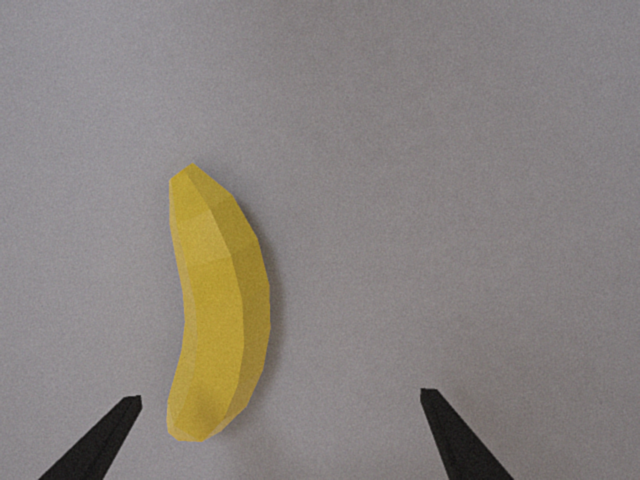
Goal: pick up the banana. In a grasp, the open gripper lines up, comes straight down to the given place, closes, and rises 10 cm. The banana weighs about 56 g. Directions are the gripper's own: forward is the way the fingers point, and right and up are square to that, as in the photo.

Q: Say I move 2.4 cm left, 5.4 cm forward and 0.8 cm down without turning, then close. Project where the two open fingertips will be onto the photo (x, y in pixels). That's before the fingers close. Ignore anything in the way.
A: [131, 337] and [329, 333]

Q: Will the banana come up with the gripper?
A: Yes.

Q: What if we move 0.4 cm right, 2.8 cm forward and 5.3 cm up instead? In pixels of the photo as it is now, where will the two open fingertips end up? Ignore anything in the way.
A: [163, 194] and [418, 189]

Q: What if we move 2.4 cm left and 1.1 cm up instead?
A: [48, 370] and [333, 363]

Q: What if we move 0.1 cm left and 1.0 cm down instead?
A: [142, 430] and [414, 423]

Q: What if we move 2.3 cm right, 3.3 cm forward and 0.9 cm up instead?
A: [239, 320] and [466, 314]
